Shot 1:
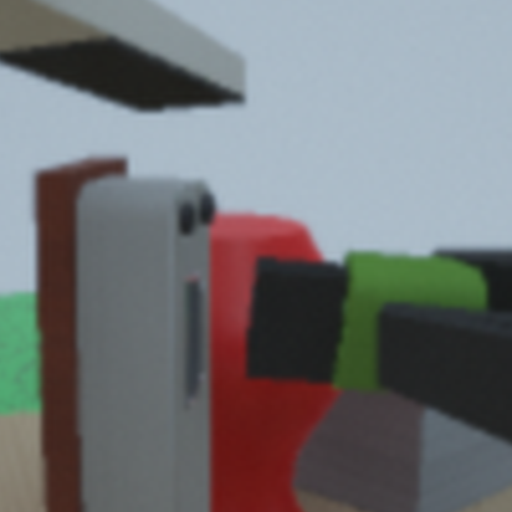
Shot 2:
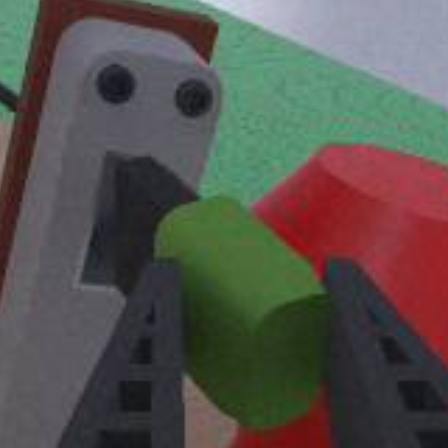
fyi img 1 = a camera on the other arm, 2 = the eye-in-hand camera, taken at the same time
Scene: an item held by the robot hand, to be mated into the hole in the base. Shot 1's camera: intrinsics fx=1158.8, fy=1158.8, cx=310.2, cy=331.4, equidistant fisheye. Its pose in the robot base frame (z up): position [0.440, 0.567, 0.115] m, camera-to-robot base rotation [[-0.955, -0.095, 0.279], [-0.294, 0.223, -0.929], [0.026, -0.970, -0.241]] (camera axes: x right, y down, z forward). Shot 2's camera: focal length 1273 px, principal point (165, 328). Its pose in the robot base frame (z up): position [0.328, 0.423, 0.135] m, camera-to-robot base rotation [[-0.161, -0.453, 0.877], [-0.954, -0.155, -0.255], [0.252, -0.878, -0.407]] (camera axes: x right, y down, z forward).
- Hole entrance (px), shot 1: (194, 338)
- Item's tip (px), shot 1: (250, 312)
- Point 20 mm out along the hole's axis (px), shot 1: (302, 346)
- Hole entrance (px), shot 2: (123, 225)
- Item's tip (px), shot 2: (140, 217)
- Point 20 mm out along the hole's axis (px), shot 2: (156, 278)
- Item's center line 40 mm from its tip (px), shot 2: (288, 363)
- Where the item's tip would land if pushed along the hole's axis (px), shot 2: (122, 190)
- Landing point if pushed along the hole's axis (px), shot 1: (191, 308)

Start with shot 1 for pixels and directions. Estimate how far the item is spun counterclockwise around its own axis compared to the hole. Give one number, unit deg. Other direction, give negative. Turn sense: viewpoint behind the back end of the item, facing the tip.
16

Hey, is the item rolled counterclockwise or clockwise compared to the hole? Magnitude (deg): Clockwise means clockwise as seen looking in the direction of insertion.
Counterclockwise, 16°

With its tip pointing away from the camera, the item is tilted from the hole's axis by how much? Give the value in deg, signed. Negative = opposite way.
-17

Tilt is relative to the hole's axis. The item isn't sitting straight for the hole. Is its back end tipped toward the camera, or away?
Away

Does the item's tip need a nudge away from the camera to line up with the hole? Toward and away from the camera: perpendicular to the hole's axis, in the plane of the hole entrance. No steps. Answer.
Yes

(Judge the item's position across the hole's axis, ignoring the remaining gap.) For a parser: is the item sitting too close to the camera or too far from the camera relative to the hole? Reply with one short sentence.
It is too close to the camera.

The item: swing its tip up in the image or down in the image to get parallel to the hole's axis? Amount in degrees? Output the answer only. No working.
0°
